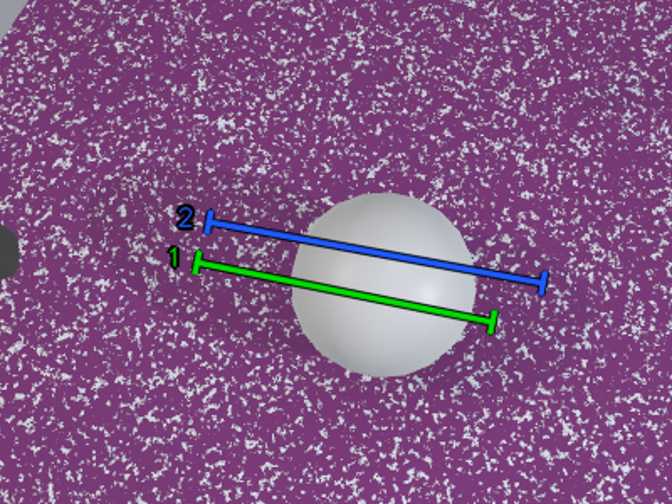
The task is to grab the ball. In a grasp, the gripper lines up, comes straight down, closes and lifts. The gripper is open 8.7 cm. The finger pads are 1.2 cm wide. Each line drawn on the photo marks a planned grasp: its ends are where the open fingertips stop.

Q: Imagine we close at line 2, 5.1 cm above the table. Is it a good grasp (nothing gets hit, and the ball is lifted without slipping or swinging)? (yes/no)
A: no
